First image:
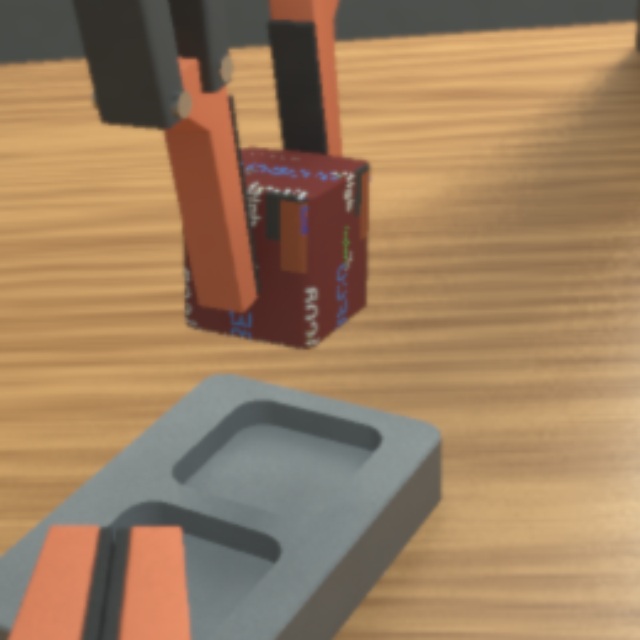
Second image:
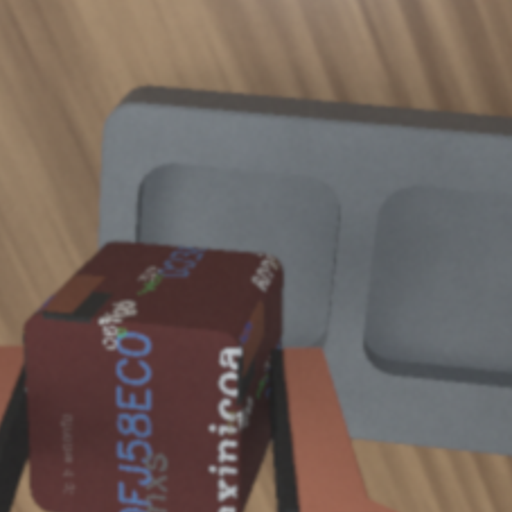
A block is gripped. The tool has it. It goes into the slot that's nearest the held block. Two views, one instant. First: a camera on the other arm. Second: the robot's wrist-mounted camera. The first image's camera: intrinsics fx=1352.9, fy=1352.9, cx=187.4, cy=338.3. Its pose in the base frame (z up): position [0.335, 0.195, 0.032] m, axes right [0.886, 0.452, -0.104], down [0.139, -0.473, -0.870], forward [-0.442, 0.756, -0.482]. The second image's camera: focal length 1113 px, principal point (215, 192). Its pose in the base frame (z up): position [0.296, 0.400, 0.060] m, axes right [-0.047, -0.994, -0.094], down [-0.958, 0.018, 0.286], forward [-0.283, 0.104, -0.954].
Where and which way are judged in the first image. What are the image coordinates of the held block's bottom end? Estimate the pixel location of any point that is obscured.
(277, 315)

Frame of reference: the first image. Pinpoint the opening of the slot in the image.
(277, 454)

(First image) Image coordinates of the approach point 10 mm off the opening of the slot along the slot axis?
(274, 416)

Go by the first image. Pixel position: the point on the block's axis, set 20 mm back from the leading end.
(277, 225)

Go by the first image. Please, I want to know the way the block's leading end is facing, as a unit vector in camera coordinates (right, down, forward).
[0.03, 0.93, 0.38]

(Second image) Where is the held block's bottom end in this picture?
(190, 334)

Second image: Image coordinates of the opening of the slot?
(233, 266)

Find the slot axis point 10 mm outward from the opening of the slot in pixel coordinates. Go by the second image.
(229, 285)

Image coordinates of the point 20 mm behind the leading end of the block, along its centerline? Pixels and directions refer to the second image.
(155, 389)

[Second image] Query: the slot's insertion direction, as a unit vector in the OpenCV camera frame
[0.09, -0.29, 0.95]

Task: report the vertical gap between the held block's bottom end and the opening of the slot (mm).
32.8

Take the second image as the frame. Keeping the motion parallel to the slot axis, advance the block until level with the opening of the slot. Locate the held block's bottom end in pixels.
(210, 263)

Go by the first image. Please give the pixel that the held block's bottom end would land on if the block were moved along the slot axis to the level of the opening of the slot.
(287, 444)

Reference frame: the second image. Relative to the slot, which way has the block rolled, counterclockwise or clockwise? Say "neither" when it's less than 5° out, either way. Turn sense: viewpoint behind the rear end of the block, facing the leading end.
neither

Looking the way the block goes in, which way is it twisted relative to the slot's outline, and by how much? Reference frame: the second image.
Counterclockwise, 4°

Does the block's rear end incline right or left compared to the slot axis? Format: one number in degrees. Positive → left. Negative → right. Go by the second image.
8

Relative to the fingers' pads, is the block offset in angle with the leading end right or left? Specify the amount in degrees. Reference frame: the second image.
13° right

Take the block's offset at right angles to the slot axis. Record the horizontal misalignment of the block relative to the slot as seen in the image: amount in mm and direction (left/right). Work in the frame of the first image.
2.5 mm right

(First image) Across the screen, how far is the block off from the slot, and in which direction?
2.5 mm to the right
